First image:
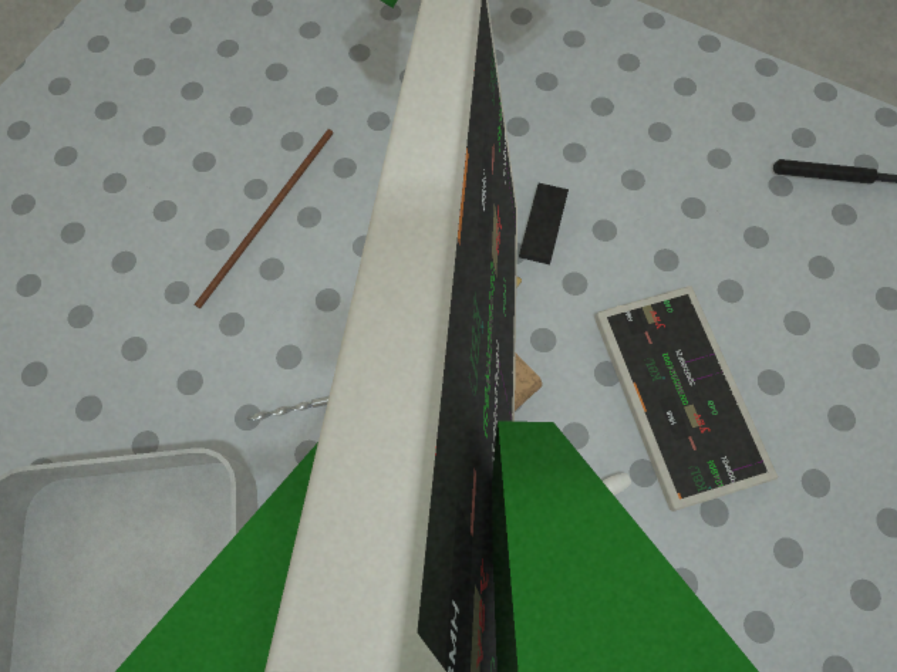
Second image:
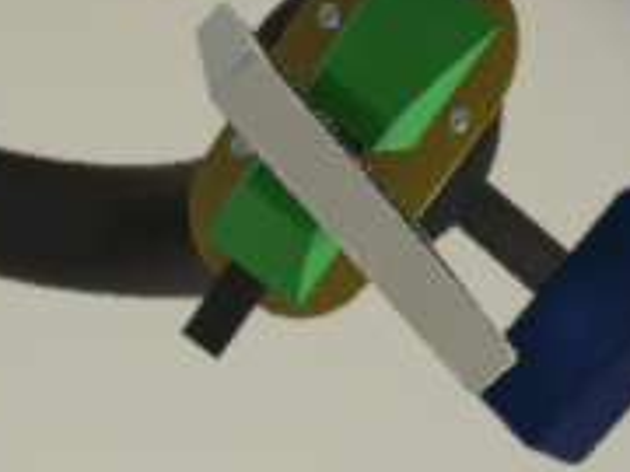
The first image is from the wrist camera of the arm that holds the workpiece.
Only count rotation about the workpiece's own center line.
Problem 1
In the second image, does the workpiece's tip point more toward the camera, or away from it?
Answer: toward
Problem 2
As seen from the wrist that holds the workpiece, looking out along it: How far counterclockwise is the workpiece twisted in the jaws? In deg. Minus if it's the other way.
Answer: 12
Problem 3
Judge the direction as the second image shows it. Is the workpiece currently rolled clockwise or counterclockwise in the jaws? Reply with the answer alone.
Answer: clockwise
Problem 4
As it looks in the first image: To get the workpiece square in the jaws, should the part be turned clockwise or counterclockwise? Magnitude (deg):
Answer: 12° clockwise
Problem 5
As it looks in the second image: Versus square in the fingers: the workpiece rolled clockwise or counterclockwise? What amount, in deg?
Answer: 12° clockwise
